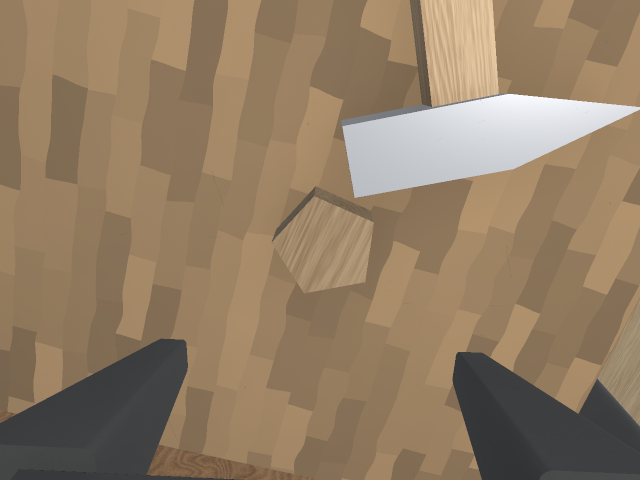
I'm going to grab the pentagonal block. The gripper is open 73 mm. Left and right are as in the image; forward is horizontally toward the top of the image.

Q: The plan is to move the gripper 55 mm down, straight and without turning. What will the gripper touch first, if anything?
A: Nothing

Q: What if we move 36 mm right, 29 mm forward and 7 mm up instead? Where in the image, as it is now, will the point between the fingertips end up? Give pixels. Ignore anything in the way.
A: [473, 272]

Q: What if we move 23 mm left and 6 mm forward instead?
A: [233, 341]
